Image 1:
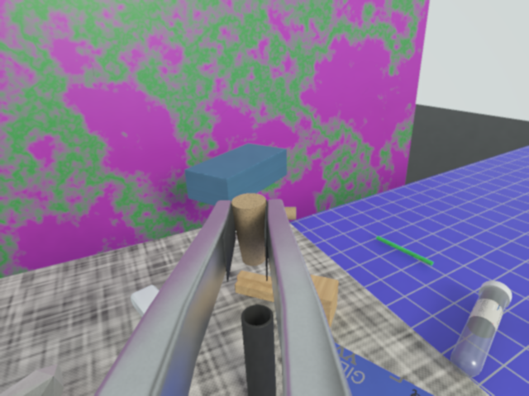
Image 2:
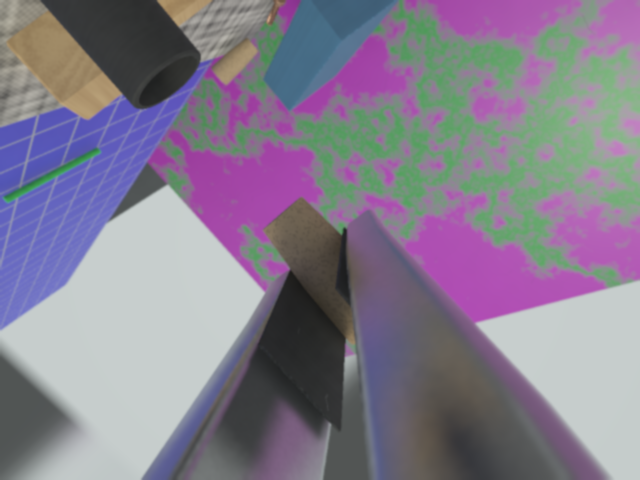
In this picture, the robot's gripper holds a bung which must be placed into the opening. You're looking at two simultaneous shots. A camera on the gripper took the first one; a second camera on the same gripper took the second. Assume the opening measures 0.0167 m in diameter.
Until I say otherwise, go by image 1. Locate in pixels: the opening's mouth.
[257, 315]

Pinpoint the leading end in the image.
[253, 258]

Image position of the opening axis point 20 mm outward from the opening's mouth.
[255, 288]

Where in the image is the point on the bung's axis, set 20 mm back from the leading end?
[251, 228]

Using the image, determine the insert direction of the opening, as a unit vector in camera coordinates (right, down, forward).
[0.04, 0.91, 0.41]

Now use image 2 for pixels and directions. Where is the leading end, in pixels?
[282, 213]

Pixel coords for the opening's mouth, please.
[168, 81]

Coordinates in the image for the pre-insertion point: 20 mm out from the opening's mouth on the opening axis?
[227, 150]

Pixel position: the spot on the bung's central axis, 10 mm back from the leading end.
[308, 243]

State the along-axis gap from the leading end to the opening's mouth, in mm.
40

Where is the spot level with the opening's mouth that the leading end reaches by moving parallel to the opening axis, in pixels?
[170, 82]

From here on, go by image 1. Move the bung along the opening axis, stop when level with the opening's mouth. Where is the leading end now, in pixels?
[257, 313]

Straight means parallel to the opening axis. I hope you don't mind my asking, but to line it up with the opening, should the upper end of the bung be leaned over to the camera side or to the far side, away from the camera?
Far side

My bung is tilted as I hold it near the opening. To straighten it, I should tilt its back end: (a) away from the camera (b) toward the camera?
a

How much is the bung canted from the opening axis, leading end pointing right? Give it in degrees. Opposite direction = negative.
1

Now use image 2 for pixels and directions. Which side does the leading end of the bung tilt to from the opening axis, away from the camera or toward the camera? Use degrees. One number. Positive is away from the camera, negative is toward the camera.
2

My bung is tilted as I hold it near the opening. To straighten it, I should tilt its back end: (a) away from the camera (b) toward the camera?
a
